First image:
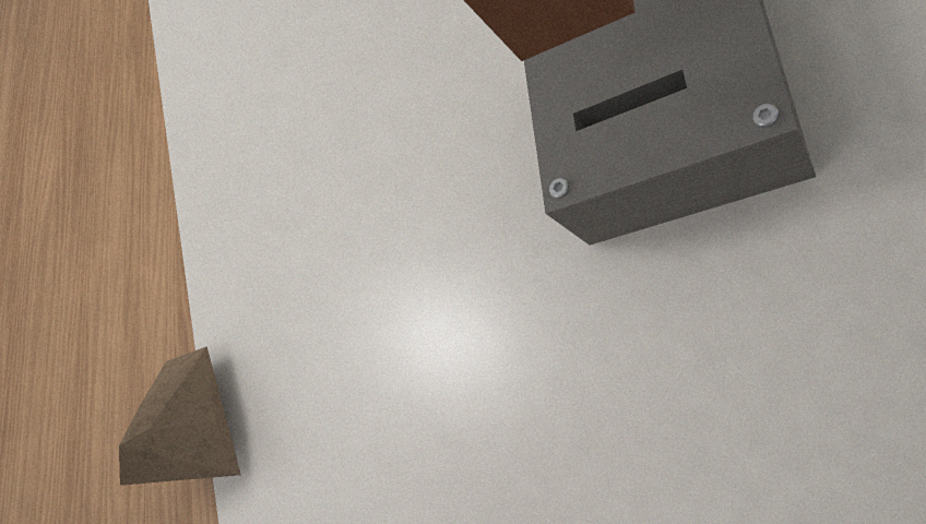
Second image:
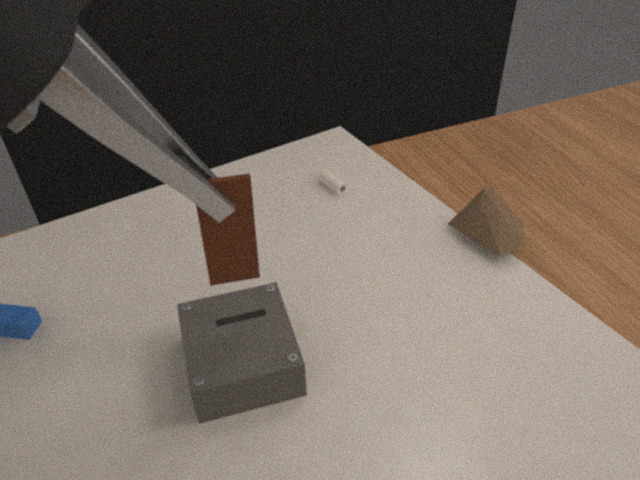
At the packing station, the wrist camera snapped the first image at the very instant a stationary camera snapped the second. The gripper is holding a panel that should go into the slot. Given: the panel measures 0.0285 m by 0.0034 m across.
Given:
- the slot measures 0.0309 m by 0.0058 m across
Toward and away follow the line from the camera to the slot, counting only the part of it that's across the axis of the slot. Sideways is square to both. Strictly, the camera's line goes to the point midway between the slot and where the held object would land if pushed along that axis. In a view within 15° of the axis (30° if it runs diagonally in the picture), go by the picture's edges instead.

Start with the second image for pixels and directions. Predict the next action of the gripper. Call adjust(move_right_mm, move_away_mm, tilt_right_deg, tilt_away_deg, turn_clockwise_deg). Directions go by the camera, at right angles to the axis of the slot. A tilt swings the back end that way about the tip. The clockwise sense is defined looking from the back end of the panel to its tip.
adjust(-0.1, 1.2, -1, 3, -3)

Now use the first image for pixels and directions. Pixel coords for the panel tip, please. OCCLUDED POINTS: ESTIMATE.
(575, 32)

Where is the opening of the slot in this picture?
(627, 101)

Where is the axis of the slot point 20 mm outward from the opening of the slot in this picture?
(598, 64)

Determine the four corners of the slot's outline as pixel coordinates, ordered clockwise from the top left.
(572, 113), (682, 69), (687, 88), (575, 131)

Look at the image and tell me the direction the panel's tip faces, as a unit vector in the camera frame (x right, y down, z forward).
[0.56, 0.30, 0.77]

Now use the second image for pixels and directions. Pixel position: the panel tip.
(235, 279)

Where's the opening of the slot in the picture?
(241, 317)

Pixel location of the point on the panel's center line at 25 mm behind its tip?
(230, 247)

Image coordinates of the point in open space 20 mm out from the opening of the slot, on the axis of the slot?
(237, 294)

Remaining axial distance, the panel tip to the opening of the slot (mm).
33 mm

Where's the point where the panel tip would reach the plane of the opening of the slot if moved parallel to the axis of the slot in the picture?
(241, 318)

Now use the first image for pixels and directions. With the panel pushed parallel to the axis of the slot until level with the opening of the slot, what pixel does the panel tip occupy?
(626, 97)
